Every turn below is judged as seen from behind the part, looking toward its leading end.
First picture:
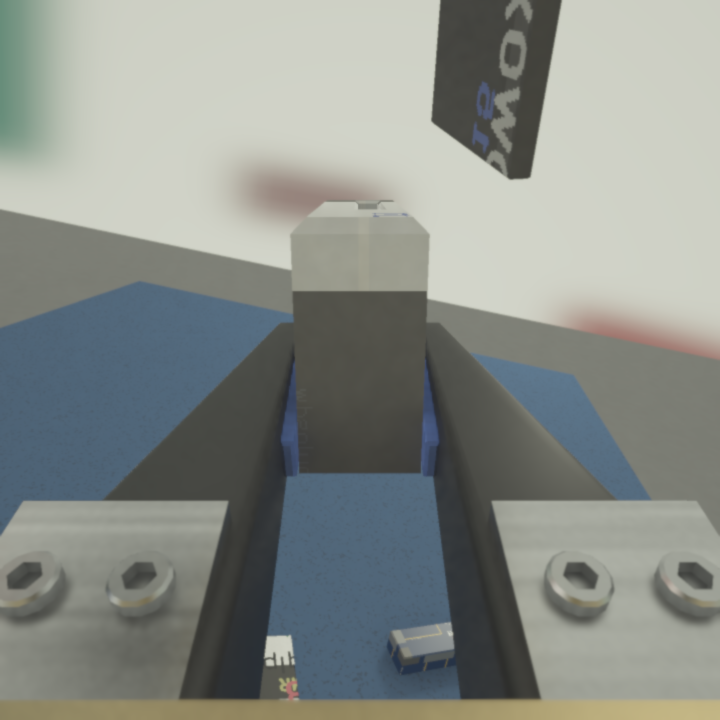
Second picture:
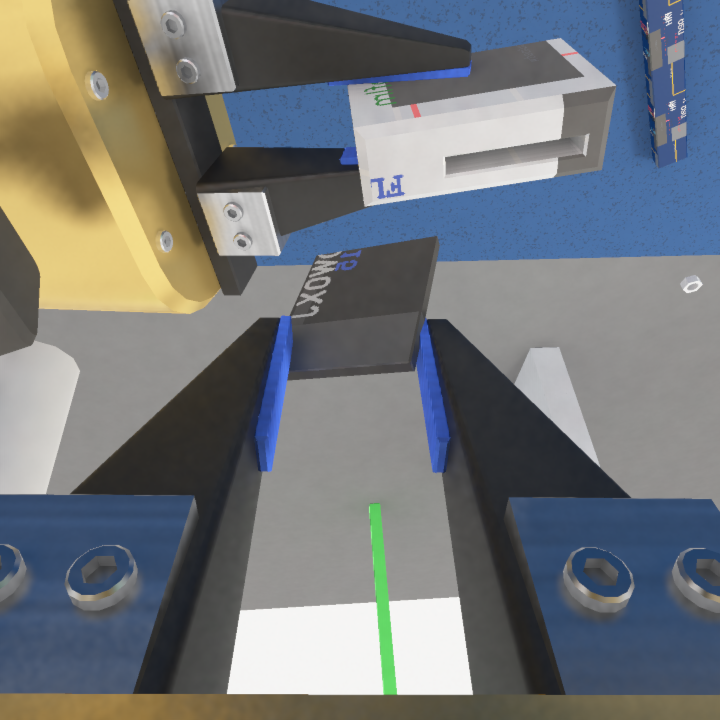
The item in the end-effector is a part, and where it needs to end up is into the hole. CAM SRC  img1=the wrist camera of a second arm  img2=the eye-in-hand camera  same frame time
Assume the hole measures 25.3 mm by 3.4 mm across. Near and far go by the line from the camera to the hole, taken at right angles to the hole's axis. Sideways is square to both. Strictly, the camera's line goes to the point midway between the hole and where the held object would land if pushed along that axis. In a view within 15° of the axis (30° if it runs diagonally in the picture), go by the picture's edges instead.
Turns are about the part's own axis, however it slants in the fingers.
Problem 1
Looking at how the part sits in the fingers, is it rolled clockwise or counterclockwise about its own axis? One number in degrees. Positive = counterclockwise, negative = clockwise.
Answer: 19
